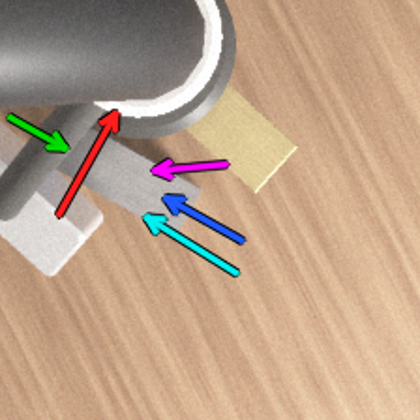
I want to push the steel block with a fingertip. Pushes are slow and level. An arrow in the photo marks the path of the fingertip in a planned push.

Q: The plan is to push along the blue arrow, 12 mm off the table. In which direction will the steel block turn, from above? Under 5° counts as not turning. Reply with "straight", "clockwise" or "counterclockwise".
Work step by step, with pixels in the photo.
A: The push goes from (241, 240) to (166, 198).
In the photo, it goes mostly left.
The center of mass is at (124, 175).
The push's line passes through the center of mass.
Pushing left, through the center of mass, slides it with almost no turn.
Answer: straight
